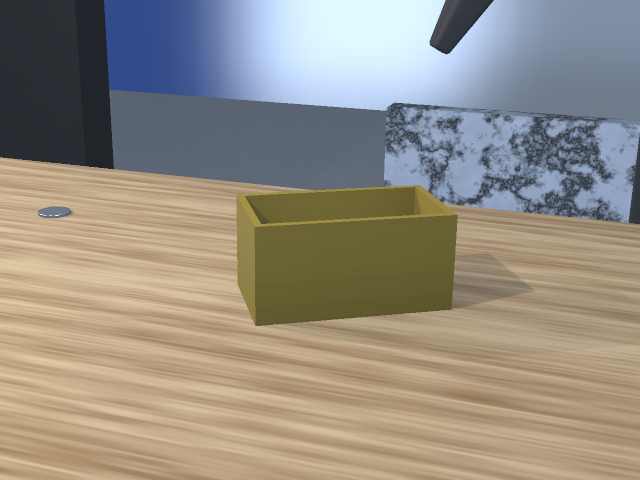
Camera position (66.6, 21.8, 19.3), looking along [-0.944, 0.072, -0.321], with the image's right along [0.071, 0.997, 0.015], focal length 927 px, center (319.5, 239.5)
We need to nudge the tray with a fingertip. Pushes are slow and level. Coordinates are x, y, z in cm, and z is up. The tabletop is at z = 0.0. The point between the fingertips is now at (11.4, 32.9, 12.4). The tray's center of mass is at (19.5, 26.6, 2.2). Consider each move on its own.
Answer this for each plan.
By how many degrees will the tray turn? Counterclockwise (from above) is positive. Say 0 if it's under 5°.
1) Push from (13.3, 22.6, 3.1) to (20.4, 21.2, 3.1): 34
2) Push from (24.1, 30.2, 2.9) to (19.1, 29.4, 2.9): 29
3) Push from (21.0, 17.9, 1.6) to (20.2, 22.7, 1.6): 0
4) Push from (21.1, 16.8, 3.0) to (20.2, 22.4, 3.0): 0
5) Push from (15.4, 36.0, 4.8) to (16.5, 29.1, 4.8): 10
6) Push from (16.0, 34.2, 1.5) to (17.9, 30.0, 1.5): 0
